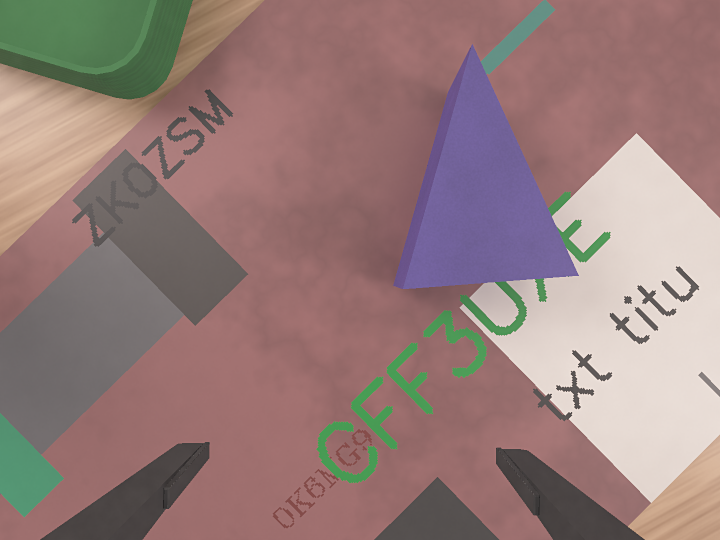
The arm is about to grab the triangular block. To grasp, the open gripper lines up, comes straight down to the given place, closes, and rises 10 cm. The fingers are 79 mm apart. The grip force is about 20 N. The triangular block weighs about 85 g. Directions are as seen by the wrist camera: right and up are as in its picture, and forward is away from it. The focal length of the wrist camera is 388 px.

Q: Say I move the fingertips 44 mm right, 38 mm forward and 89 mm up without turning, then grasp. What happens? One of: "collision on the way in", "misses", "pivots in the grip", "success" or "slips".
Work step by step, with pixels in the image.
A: Open fingertips: (367, 165) and (577, 170)
Their height above the table: 27 mm
Way in: clear.
The fingers overlap it by 10 mm from their tips.
Width at the pads: 31 mm
Once gripped, the pads press on it about 20° from head-on.
Weight: about 85 g
Center of mass: (469, 210), 15 mm horizontally from the middle of where it's gripped
The pads can hold that.
Answer: success
